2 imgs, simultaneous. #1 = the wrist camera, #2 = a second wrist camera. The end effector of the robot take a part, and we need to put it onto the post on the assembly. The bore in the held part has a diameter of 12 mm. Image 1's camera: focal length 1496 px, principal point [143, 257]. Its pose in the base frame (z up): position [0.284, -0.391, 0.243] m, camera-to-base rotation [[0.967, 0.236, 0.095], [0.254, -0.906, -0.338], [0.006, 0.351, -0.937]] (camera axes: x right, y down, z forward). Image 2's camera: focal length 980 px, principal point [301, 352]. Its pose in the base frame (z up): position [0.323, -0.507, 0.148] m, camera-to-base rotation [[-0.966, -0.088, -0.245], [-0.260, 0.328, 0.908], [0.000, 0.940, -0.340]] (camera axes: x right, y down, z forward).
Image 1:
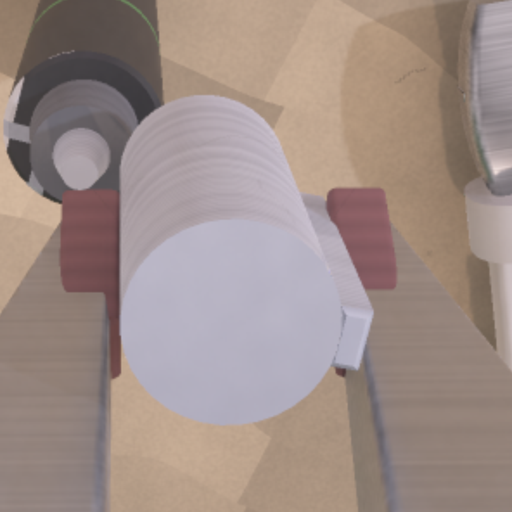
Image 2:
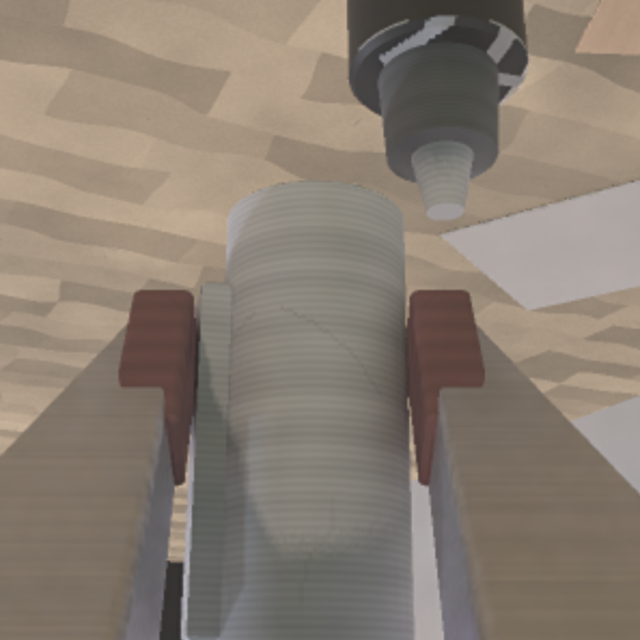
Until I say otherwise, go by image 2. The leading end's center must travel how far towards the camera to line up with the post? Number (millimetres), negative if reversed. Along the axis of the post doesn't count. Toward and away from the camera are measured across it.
-1.1

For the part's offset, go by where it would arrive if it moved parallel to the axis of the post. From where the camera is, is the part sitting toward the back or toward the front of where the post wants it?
front

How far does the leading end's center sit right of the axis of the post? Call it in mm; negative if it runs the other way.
-11.8

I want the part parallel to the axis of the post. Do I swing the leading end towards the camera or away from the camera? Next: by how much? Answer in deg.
1.1° away

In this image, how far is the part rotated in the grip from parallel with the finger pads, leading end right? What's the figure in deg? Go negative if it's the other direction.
+0.6
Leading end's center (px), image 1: [202, 175]
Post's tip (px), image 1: [79, 173]
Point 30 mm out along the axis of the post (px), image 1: [66, 288]
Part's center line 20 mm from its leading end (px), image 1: [215, 242]
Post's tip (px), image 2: [445, 211]
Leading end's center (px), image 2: [315, 221]
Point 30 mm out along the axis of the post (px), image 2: [463, 541]
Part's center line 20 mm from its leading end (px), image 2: [314, 434]
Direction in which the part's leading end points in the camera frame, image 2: [0.01, -0.95, 0.32]
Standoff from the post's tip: 1.0 mm
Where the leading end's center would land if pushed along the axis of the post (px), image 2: [315, 211]
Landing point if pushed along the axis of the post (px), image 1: [202, 172]
